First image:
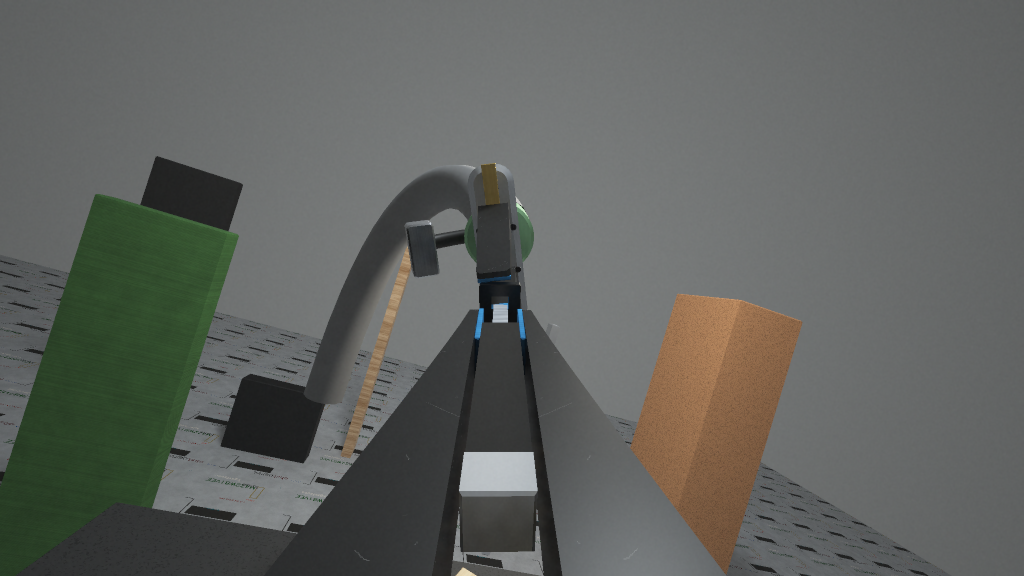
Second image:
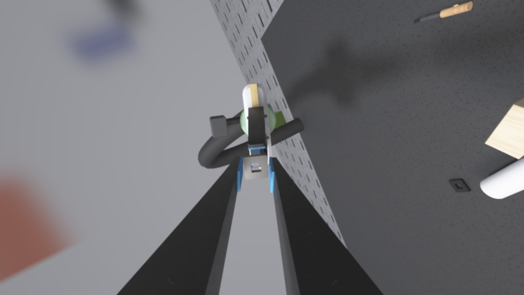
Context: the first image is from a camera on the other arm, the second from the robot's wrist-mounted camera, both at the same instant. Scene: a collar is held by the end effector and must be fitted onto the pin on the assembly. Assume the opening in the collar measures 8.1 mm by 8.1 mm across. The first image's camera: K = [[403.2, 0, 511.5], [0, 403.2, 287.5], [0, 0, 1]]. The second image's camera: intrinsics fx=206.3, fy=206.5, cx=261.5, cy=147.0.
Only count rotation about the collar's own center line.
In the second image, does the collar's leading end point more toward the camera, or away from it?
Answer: Away
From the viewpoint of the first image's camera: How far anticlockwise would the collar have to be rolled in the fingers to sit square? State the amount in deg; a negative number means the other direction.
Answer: 7
